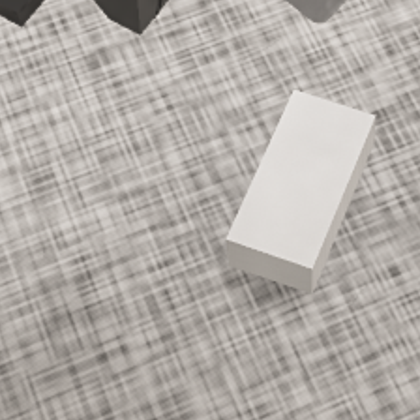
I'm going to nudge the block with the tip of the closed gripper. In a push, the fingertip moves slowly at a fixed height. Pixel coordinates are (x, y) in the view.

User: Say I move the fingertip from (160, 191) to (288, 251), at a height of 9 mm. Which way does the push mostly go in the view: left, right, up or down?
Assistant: right

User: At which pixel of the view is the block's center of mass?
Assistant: (302, 189)

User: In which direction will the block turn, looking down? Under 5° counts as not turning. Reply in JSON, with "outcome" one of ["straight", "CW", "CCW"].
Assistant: {"outcome": "CCW"}
